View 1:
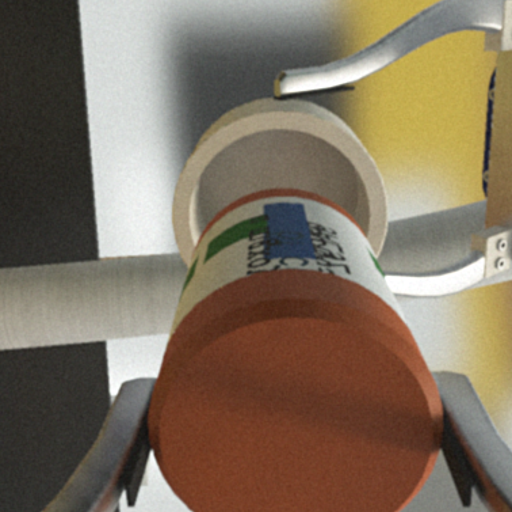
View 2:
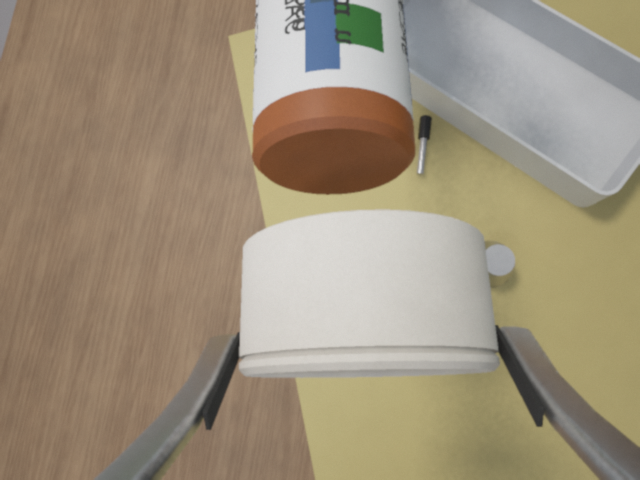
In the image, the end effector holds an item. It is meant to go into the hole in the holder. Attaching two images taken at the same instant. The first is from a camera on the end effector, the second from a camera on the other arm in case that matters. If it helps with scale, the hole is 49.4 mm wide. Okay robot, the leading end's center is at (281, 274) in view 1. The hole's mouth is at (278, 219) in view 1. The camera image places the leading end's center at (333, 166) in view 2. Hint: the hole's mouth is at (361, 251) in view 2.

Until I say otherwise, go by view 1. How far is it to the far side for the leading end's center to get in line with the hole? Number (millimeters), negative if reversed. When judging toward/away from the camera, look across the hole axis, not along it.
-6
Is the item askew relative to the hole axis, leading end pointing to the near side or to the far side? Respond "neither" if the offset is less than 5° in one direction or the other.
neither
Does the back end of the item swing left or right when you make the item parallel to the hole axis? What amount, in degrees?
Left, 1°
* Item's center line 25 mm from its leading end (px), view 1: (285, 319)
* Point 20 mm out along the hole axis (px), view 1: (280, 243)
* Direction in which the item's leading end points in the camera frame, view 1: [0.05, -0.34, 0.94]
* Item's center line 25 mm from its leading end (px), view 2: (331, 86)
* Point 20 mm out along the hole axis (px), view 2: (358, 179)
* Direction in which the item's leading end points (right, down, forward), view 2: [0.02, 0.96, -0.29]
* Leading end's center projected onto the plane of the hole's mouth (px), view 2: (336, 252)
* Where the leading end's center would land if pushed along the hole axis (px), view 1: (280, 241)
